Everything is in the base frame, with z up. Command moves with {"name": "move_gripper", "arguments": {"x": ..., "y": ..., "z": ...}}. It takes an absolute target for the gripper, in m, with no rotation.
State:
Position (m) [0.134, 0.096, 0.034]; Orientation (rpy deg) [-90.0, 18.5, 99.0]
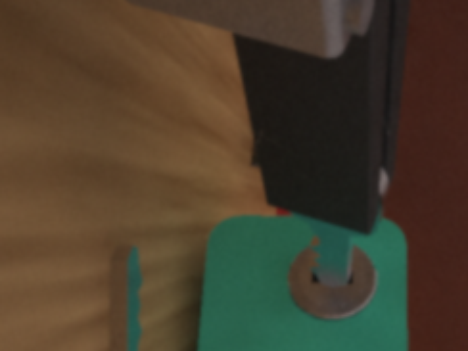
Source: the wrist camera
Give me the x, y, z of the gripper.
[0.134, 0.096, 0.034]
